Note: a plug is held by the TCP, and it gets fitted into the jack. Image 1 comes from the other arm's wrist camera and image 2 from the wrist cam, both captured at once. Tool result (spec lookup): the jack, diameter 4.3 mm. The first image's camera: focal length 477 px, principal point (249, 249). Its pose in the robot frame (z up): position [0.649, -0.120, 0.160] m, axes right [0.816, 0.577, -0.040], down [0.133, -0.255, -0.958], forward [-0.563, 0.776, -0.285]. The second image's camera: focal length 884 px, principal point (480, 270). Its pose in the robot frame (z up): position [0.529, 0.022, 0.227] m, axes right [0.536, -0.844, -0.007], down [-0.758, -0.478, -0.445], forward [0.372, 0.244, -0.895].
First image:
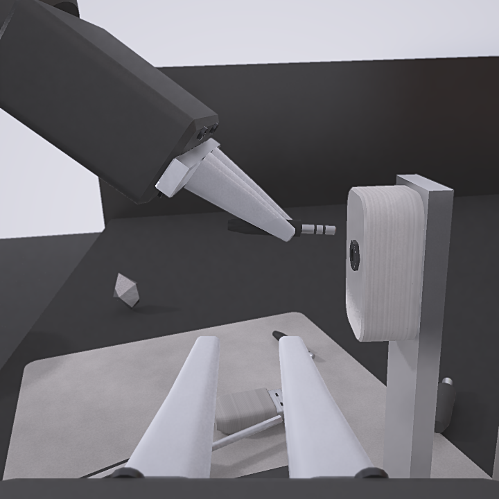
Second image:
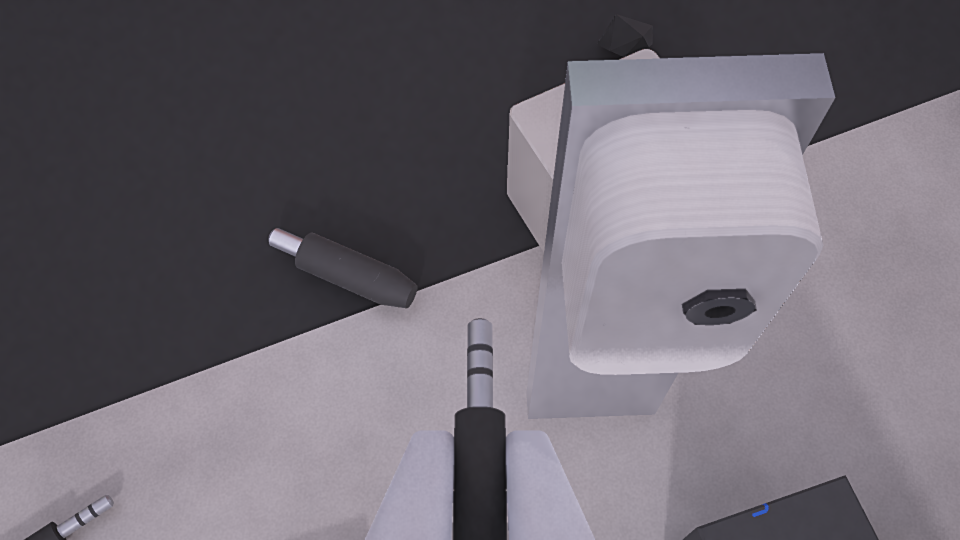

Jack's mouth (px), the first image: (352, 255)
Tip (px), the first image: (335, 230)
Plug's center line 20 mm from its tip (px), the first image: (285, 227)
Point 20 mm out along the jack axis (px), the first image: (291, 257)
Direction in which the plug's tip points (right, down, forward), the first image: [1.00, 0.05, -0.03]
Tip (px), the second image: (479, 322)
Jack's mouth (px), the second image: (720, 311)
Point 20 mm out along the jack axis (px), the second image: (743, 452)
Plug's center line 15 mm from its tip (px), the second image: (479, 423)
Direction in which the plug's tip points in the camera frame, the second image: [0.00, -0.86, 0.52]
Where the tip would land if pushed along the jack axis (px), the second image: (479, 320)
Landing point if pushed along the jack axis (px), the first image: (336, 230)
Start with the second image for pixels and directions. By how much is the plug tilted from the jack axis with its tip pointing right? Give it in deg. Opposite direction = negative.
1
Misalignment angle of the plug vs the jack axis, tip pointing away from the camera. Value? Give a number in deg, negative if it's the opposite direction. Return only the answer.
5
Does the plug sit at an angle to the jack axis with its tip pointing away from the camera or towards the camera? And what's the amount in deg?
5 degrees away
